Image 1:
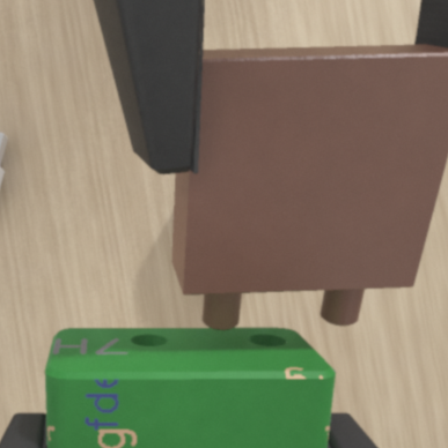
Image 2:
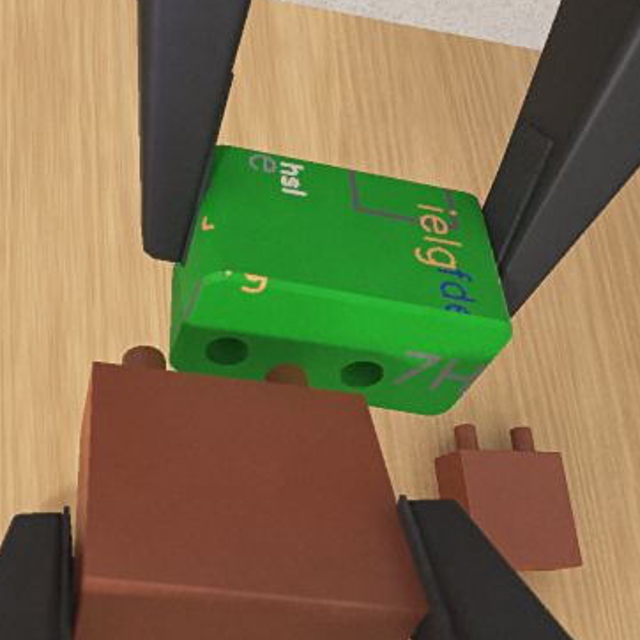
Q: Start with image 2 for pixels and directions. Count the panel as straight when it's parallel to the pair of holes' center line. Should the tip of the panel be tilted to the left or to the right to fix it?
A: The tip should be tilted to the right.
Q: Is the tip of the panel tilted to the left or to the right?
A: The tip is tilted to the left.
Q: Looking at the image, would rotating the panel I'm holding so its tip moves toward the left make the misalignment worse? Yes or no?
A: Yes
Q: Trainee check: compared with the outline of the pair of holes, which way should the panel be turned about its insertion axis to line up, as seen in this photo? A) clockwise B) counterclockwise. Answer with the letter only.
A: A
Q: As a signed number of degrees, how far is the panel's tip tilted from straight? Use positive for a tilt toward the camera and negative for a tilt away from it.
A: -12°
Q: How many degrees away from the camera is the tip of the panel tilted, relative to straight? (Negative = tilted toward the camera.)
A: 12°
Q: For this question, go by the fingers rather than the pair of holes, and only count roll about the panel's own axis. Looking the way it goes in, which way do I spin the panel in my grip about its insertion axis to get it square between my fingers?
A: Counterclockwise
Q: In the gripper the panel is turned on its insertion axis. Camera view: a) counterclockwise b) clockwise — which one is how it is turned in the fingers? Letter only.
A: b
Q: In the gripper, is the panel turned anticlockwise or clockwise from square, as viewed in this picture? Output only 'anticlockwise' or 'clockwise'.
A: clockwise
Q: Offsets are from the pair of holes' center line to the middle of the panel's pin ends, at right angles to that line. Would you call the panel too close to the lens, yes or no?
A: Yes
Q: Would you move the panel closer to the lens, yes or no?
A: No
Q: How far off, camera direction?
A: 4.9 mm too close to the camera.
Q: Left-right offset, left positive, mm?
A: 13.9 mm
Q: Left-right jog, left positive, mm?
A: -13.9 mm
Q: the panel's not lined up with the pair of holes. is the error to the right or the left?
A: to the left
